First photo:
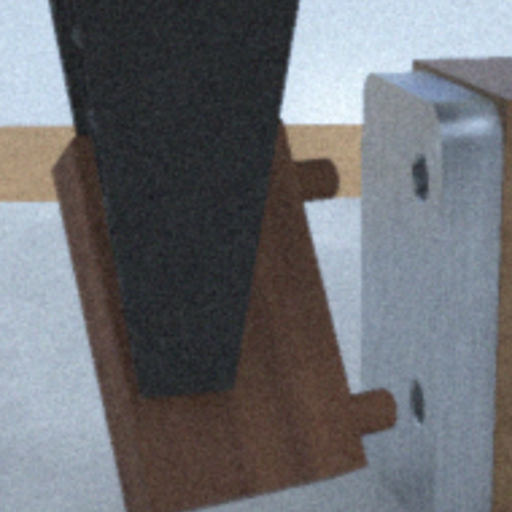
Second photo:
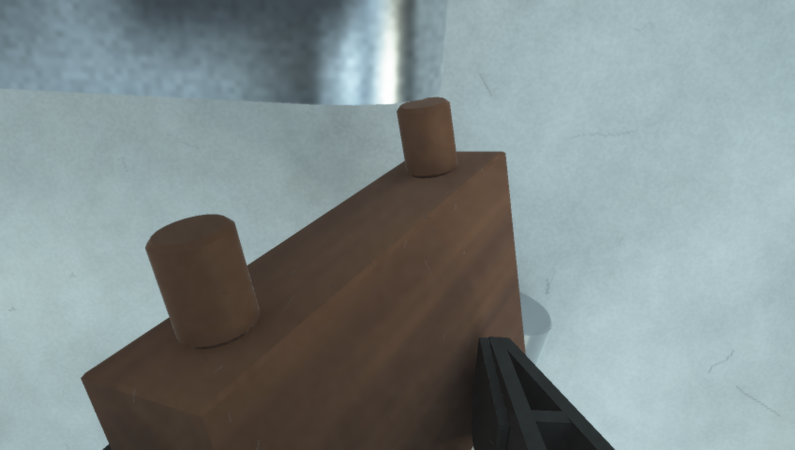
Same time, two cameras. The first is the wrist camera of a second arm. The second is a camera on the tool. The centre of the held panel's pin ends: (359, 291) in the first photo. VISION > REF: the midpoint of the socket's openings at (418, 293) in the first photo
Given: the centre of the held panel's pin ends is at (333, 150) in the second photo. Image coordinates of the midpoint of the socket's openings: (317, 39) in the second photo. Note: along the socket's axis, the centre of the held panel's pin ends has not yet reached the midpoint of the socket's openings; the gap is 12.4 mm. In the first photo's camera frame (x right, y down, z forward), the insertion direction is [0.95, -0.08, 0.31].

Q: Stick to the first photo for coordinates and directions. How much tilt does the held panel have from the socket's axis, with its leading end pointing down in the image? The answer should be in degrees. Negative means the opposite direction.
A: -4
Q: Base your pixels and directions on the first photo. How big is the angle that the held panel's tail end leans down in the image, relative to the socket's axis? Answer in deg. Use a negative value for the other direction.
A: 4
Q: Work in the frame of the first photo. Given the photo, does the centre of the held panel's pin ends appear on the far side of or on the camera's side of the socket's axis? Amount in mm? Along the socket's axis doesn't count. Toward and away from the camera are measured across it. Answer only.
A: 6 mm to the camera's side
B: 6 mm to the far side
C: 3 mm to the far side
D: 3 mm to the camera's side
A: D
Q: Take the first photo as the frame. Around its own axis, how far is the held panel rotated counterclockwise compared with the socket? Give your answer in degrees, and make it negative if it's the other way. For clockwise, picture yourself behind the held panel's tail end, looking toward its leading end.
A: 30
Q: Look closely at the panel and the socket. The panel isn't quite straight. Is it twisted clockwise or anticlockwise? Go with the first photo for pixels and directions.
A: anticlockwise
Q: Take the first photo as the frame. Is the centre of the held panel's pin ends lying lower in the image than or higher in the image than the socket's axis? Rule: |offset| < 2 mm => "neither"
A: neither
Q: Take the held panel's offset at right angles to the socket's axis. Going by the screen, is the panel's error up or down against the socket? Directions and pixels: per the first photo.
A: The error is up on the screen.
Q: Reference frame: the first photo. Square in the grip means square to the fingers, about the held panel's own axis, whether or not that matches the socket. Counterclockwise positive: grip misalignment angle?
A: +30°
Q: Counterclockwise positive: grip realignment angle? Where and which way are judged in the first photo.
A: -30°
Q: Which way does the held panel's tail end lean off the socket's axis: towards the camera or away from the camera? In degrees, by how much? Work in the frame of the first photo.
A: 11° towards
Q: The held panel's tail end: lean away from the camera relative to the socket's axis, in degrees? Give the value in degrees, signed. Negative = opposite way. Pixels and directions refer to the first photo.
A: -11
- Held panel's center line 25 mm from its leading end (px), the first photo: (237, 311)
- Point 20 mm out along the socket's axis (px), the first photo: (318, 301)
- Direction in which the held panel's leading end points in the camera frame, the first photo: [0.86, -0.14, 0.49]
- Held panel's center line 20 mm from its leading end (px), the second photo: (364, 297)
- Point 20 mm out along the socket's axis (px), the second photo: (317, 204)
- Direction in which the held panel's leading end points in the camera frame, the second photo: [-0.16, -0.91, -0.37]
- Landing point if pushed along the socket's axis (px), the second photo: (335, 42)
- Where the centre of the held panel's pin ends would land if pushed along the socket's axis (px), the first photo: (422, 286)
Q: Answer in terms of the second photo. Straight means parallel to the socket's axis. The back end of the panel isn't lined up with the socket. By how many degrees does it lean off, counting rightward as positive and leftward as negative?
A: +12°
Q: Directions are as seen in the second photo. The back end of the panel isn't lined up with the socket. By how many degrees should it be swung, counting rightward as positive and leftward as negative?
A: -12°
